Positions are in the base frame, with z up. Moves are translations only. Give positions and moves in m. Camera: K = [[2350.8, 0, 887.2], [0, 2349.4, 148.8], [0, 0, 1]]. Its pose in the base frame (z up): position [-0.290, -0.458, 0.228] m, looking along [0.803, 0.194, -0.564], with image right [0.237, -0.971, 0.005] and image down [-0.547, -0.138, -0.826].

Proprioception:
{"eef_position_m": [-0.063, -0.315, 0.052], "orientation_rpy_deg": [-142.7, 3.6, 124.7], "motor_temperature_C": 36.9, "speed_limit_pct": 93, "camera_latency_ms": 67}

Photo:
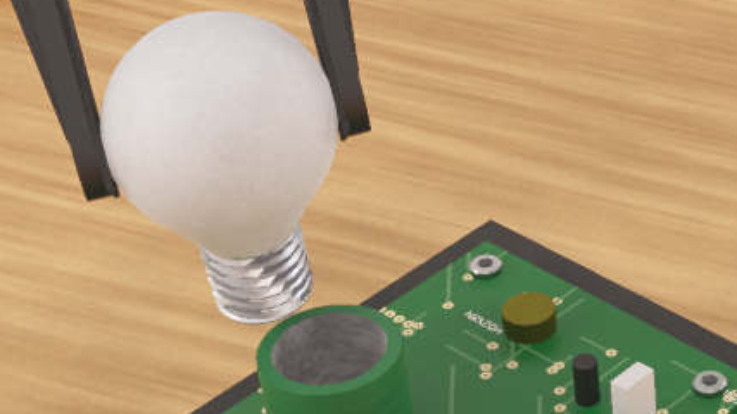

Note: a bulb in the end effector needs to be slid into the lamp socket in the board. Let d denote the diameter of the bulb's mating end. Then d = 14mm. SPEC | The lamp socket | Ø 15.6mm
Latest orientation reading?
[-142.7, 3.6, 124.7]
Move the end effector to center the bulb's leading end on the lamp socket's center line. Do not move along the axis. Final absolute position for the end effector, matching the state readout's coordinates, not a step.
[-0.071, -0.328, 0.052]
